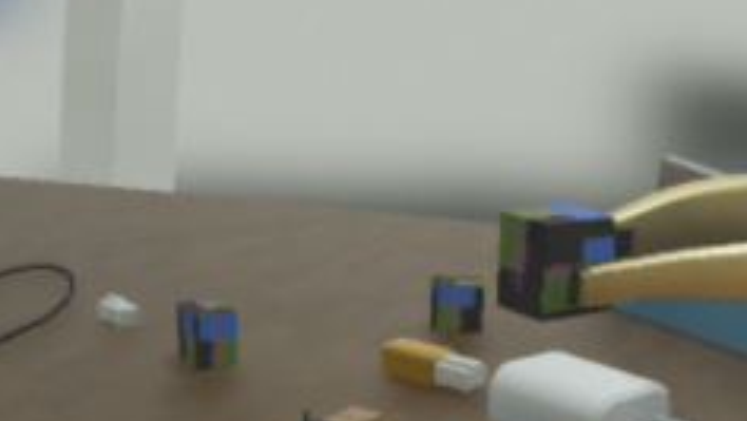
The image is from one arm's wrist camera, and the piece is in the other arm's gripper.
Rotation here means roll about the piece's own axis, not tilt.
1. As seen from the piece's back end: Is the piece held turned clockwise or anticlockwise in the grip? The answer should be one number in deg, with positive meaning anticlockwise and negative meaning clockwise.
-6
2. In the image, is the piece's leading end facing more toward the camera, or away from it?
toward
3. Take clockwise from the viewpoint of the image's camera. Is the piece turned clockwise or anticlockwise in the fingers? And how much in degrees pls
6° anticlockwise
